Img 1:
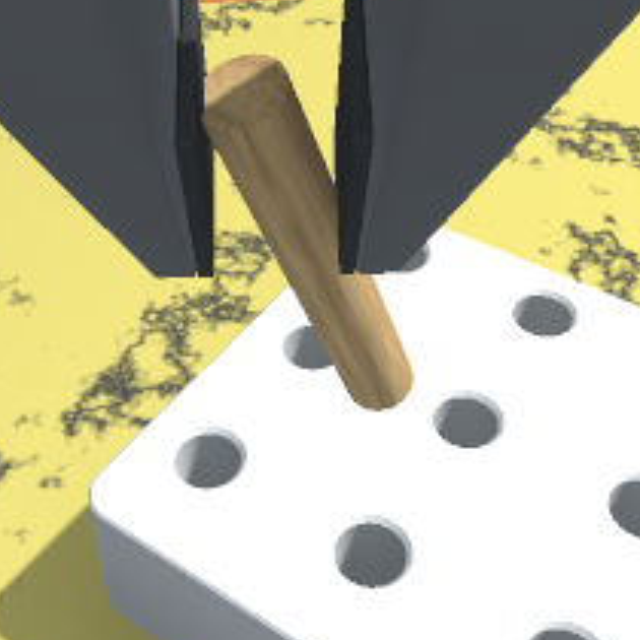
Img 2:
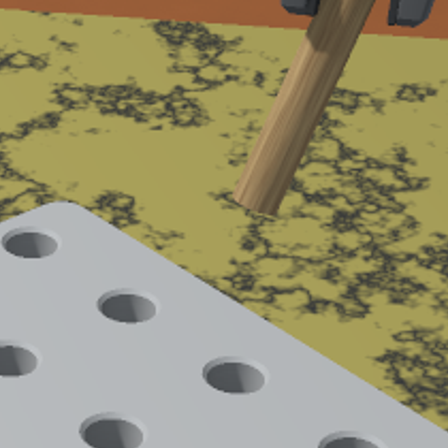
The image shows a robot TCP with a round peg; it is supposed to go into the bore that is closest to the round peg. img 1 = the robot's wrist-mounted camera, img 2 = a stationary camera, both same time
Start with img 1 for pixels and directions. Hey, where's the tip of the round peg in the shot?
[380, 379]

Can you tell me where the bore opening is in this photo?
[370, 550]

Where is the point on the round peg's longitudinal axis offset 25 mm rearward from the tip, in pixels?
[339, 294]

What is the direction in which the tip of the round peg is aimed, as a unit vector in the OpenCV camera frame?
[0.29, 0.58, 0.77]

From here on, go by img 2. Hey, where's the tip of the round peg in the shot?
[254, 203]

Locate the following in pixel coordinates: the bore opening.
[235, 374]

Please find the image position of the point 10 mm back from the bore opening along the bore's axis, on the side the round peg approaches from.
[239, 338]

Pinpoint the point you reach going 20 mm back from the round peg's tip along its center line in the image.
[292, 121]

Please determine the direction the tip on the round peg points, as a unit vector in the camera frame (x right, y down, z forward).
[-0.30, 0.84, 0.45]

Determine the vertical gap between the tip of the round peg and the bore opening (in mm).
45.2

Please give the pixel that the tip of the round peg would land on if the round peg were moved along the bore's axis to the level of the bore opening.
[237, 373]

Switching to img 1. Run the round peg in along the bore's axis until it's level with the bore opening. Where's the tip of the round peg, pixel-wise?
[368, 554]

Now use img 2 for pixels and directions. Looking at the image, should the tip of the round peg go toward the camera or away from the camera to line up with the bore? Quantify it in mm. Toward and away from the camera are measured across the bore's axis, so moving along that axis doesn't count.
0.7 mm toward

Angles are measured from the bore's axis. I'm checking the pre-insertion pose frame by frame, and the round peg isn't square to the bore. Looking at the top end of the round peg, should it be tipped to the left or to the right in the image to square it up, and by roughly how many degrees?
To the left, about 18.0°

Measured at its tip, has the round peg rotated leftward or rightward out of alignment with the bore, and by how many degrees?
Leftward, 18.0°

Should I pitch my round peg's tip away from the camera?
Yes.

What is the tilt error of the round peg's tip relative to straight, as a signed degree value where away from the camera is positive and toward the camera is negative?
-12.3°
